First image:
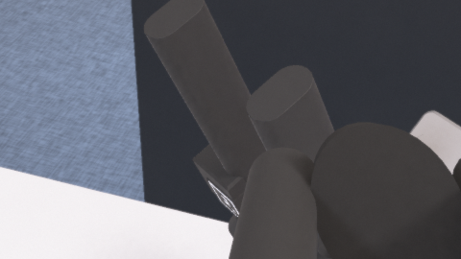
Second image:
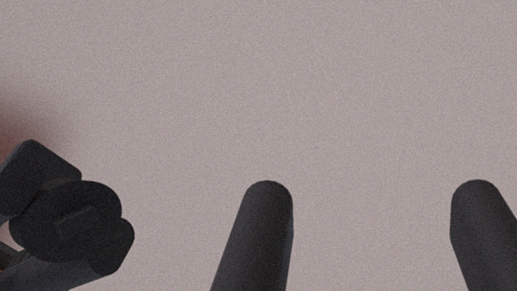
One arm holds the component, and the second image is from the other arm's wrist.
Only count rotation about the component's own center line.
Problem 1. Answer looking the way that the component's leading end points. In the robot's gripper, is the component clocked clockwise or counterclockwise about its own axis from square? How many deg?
counterclockwise, 31.6 degrees
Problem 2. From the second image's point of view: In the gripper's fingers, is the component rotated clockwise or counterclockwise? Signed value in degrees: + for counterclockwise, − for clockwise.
-31.6
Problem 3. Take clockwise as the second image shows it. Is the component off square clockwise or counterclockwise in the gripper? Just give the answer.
clockwise
